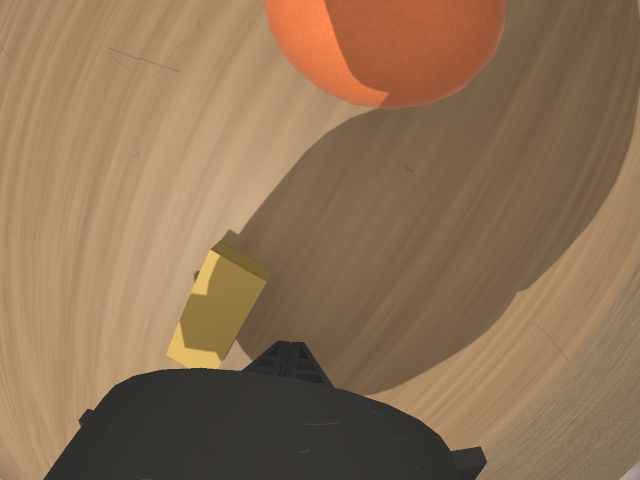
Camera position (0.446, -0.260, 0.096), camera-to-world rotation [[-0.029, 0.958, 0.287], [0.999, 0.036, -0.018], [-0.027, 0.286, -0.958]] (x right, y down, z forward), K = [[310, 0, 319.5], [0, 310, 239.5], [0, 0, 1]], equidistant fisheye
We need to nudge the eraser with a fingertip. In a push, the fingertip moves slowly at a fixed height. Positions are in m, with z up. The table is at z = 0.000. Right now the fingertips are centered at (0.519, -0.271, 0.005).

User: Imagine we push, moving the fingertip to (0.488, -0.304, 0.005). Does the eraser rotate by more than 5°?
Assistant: Yes
